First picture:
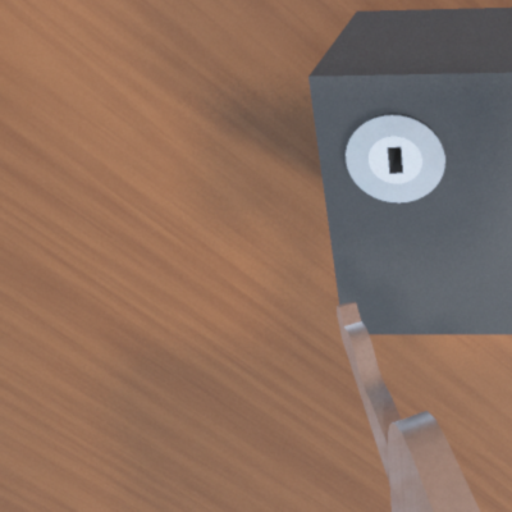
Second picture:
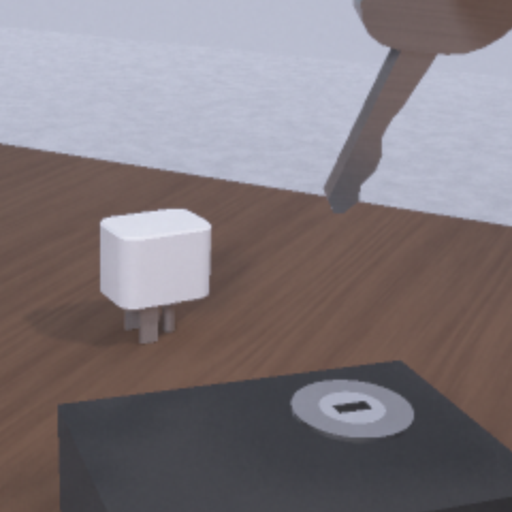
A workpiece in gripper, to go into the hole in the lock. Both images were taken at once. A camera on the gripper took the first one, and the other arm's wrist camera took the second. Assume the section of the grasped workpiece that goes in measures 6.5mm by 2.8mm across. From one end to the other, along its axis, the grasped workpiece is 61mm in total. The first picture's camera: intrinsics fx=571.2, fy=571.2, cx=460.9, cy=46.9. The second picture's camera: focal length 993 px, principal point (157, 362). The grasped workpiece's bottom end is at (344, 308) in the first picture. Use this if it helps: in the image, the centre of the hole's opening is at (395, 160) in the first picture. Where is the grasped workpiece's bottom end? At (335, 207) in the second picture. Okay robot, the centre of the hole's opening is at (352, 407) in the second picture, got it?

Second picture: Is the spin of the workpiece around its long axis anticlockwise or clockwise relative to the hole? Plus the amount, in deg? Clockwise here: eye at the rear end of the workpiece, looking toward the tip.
2 degrees clockwise

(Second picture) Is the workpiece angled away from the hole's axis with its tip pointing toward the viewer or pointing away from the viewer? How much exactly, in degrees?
20 degrees away
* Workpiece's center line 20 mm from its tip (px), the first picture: (376, 395)
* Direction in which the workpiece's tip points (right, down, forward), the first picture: [-0.40, -0.20, 0.89]
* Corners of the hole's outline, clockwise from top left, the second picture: (331, 405), (364, 401), (373, 408), (339, 413)
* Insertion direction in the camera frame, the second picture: [-0.02, 0.90, 0.44]
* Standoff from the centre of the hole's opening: 38.7 mm
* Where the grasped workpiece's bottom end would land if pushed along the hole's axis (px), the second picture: (316, 402)
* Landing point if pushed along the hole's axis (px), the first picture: (382, 182)
